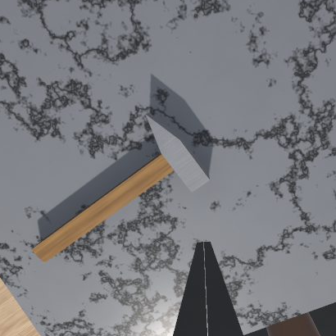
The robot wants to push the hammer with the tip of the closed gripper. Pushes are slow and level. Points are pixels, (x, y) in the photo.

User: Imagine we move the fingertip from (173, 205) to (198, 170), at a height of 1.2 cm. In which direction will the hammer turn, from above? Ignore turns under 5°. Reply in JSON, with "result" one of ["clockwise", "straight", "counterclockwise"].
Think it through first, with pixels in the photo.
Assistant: In the photo, it goes mostly up.
The center of mass is at (170, 162).
The push's line passes right of the center of mass.
Pushing up, right of the center of mass, turns it counterclockwise.
Answer: {"result": "counterclockwise"}
